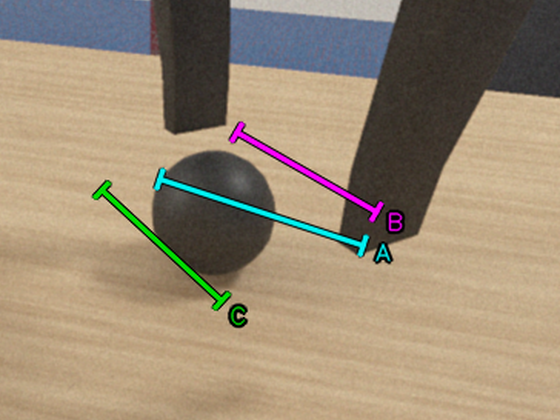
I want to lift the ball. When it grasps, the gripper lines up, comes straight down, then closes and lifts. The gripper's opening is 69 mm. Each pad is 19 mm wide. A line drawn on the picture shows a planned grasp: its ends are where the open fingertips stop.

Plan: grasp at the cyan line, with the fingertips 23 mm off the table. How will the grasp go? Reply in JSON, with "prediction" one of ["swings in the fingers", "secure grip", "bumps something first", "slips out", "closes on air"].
{"prediction": "secure grip"}
